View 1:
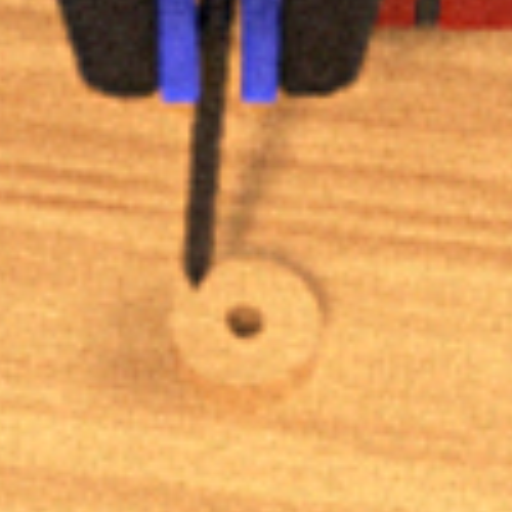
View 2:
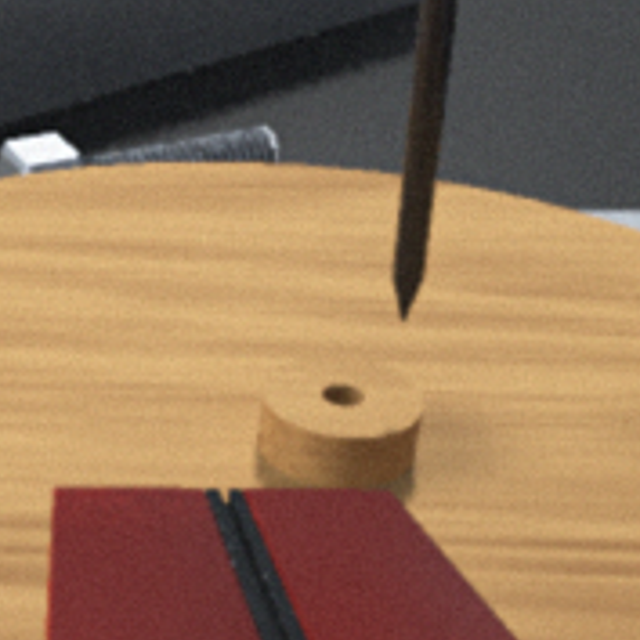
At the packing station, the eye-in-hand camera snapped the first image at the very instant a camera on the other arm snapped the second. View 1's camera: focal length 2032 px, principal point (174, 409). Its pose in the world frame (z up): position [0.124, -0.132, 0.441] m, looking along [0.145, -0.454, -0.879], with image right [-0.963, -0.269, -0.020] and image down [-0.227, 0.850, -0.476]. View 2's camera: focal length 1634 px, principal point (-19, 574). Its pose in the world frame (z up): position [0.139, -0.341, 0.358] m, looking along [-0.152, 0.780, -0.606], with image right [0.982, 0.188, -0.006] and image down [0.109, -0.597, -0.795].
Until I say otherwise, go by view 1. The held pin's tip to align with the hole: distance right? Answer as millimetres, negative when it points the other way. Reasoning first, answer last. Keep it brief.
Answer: Lower end at (195, 289), hole at (244, 320)
Gap along the axis ≈ 6.4 mm
Pushed straight in, it lands at (195, 328)
Its miss has a component of 48.9 px left
Scale that way ≈ 11.42 px/mm
Offset = 48.9 / 11.42 = 4.3 mm
Final answer: 4.3

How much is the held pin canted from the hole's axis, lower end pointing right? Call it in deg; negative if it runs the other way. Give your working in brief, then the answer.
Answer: Lower end at (195, 289)
30 mm back along its center line: (212, 67)
If it were straight, that would be at (190, 68)
The difference has a component of 21.6 px right
At about 13.94 px/mm, that's 21.6 / 13.94 = 1.5 mm
Its tail end leans asin(1.5 / 30) = 3° that way, so its lower end points left
Final answer: -3
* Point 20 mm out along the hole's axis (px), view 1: (247, 190)
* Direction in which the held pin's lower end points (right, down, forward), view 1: [-0.03, 0.48, 0.88]
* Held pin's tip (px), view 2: (403, 319)
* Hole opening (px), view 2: (343, 395)
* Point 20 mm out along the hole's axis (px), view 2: (377, 166)
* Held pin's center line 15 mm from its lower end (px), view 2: (423, 143)
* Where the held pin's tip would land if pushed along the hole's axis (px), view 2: (391, 388)

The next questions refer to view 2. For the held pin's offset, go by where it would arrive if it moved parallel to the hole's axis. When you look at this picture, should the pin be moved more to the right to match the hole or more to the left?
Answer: left

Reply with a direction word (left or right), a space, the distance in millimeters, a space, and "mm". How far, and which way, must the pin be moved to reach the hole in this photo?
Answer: left 3.8 mm

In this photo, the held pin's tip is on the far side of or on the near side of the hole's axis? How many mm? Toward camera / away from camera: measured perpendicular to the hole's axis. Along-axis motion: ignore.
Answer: Far side, 2.1 mm

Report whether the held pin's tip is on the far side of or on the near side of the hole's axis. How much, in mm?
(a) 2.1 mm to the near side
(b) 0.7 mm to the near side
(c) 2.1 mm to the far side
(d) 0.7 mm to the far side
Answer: c
